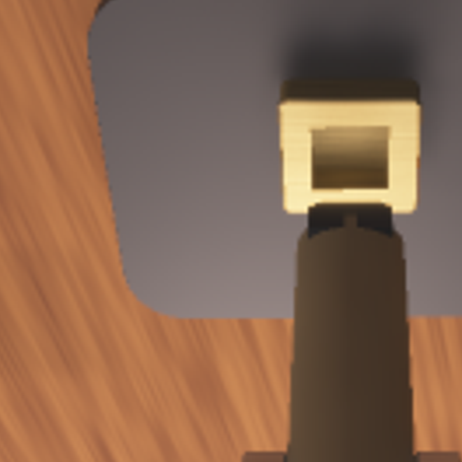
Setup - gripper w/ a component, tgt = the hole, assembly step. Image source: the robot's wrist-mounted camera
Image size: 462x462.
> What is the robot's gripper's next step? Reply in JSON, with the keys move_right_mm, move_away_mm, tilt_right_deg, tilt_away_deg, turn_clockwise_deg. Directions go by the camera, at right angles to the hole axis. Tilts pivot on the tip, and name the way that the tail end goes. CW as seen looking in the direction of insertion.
{"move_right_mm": 0.0, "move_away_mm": 0.0, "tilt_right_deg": 0, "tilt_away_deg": 0, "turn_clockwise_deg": 0}

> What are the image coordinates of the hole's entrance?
(350, 158)

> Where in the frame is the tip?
(350, 224)

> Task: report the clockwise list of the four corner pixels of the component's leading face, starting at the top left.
(321, 201), (379, 201), (378, 246), (322, 246)

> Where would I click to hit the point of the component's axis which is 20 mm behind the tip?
(350, 309)

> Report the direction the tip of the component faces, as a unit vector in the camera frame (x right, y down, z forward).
[0.00, -0.76, 0.65]

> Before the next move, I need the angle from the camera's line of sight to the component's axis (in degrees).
38

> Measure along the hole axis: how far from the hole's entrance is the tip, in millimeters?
18 mm

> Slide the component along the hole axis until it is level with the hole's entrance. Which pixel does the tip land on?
(350, 158)

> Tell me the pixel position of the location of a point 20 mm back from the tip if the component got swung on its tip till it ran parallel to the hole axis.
(350, 309)
